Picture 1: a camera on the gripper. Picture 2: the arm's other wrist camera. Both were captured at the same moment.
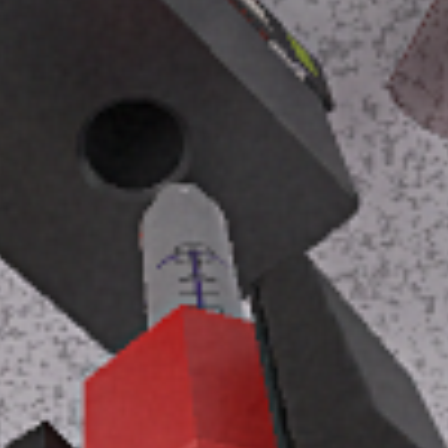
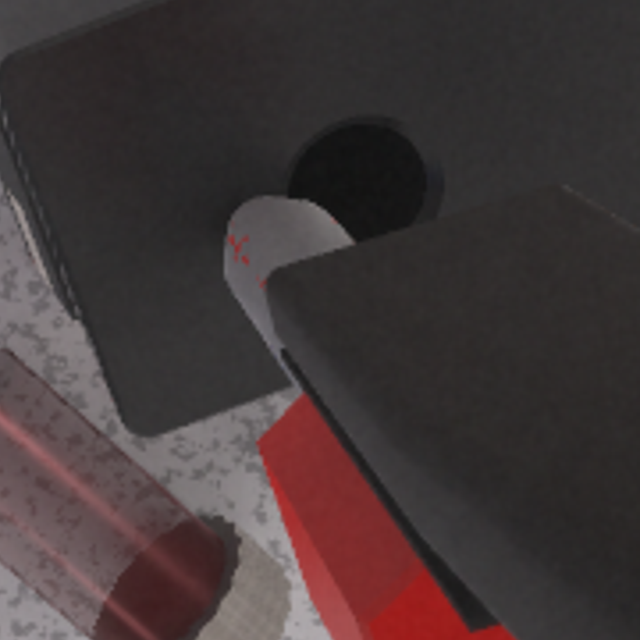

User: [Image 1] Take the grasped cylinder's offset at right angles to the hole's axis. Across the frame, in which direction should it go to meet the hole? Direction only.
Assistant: left

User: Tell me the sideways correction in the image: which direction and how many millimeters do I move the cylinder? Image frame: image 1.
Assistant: Left, 5.5 mm

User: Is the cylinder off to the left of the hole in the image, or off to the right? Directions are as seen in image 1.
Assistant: It's off to the right.

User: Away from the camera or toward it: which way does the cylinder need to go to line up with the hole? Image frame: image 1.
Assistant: toward

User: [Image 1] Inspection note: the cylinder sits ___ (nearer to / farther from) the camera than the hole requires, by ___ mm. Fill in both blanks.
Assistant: Farther from, 8.2 mm

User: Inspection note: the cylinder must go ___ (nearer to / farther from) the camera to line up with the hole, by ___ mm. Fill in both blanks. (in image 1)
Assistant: Nearer to, 8.2 mm
